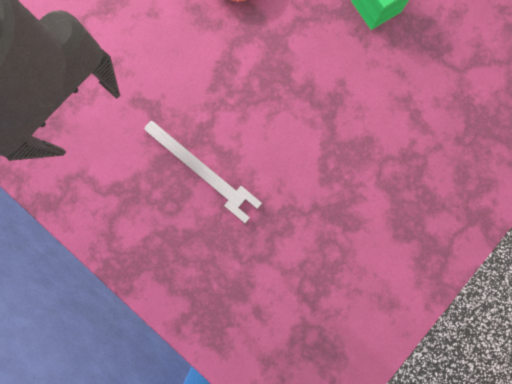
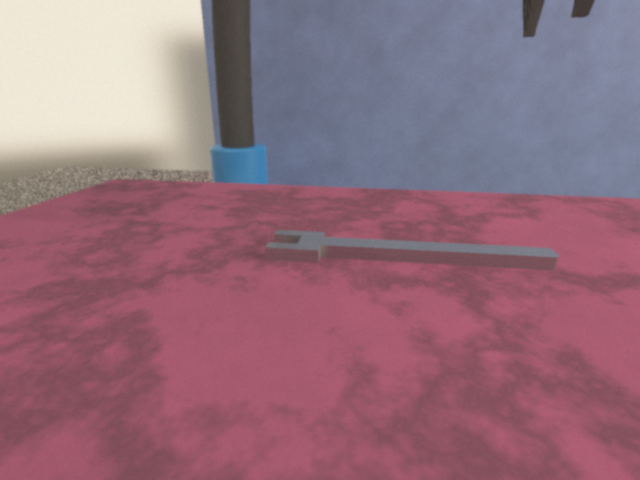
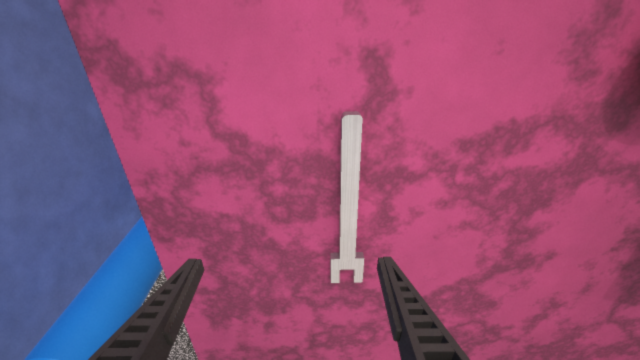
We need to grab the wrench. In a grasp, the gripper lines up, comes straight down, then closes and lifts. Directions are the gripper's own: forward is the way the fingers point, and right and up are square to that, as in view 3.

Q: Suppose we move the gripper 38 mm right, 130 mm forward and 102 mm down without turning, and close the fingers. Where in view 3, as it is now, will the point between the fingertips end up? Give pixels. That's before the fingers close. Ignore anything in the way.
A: [346, 235]

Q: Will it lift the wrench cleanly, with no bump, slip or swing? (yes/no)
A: yes

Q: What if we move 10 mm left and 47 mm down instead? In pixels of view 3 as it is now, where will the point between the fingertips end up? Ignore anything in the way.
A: [273, 336]

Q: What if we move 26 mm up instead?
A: [286, 206]

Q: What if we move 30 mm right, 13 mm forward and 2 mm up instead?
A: [364, 234]

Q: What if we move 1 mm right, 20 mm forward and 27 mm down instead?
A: [299, 271]
